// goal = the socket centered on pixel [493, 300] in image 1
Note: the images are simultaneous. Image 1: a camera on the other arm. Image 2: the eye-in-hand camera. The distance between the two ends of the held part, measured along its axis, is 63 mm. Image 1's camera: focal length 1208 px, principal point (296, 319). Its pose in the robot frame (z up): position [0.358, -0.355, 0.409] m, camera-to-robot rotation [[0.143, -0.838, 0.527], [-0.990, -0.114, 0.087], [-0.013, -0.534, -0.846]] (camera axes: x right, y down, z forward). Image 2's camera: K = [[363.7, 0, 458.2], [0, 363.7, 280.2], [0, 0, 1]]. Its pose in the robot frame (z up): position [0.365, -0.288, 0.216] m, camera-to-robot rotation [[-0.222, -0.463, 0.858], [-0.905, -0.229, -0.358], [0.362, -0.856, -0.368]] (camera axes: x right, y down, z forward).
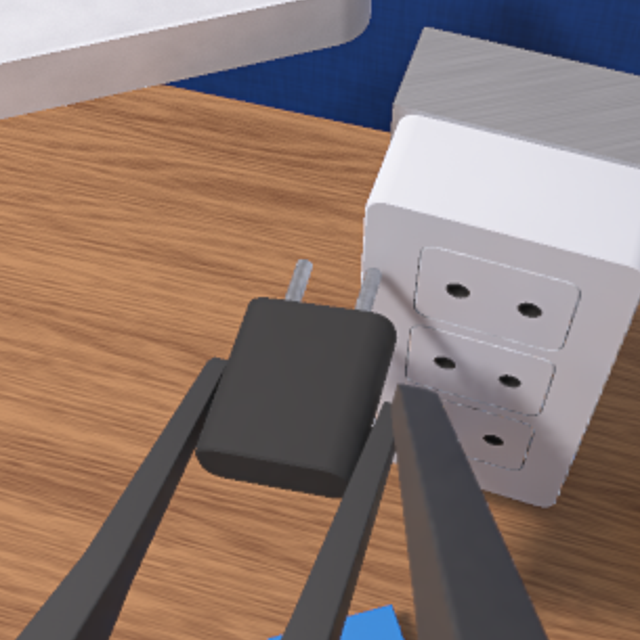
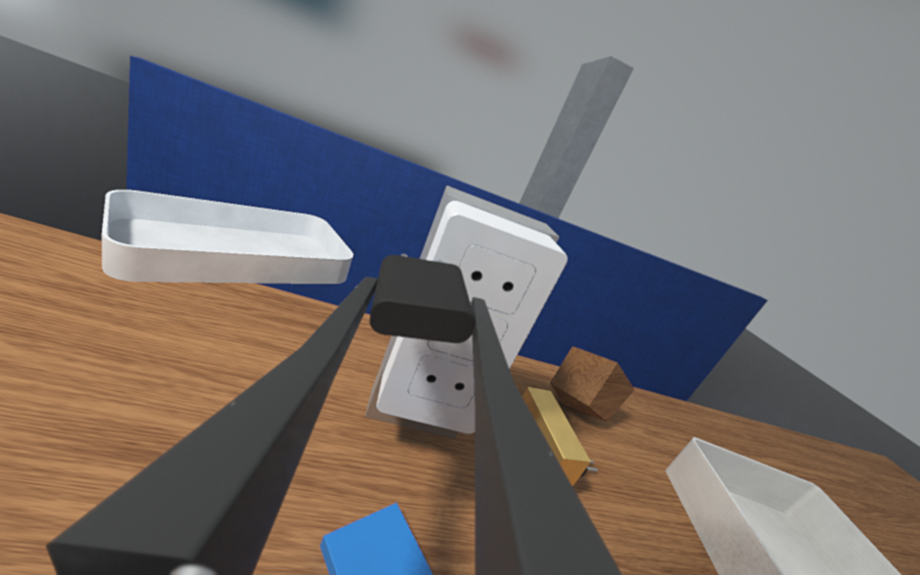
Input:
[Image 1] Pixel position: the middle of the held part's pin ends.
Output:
(339, 267)
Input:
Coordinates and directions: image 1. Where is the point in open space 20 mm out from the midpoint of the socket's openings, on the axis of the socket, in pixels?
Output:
(474, 363)
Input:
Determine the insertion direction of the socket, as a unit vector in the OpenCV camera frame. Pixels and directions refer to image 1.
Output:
[0.32, -0.80, 0.50]
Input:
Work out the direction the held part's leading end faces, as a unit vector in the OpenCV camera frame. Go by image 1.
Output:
[0.27, -0.81, 0.51]
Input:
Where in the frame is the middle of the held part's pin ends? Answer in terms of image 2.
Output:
(421, 260)
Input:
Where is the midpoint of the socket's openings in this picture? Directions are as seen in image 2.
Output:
(492, 281)
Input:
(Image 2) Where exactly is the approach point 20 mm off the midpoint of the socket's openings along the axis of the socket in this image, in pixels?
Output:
(497, 297)
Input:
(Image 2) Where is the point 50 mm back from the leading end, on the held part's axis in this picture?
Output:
(422, 306)
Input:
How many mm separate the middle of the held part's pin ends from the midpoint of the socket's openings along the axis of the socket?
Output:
1.9 mm
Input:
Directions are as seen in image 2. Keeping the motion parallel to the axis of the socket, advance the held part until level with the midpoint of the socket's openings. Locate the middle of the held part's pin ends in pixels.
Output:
(421, 259)
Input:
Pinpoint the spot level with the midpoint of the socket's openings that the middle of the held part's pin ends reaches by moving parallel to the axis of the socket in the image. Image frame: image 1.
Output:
(341, 261)
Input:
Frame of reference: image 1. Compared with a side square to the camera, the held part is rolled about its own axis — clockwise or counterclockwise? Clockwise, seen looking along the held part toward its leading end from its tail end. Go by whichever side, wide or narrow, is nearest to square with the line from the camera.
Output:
counterclockwise
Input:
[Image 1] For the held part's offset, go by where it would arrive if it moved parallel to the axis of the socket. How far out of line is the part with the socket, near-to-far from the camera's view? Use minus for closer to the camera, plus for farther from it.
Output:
+5.7 mm
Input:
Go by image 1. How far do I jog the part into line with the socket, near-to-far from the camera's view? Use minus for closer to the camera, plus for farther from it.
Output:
-5.7 mm
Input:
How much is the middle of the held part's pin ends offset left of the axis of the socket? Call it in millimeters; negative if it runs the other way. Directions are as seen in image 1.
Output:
40.6
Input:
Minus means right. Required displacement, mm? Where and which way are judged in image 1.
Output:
-40.6 mm
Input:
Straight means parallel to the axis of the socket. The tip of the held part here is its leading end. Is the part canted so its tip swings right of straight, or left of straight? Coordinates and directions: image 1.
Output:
Left
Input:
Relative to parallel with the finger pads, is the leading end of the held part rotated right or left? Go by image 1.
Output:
left
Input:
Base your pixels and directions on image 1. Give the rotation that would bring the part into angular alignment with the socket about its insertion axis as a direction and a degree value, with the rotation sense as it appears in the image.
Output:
clockwise 9 deg
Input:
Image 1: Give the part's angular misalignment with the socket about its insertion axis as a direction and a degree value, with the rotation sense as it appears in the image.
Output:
anticlockwise 9 deg
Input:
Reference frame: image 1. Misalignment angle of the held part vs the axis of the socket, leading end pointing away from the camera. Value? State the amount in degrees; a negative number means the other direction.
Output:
1
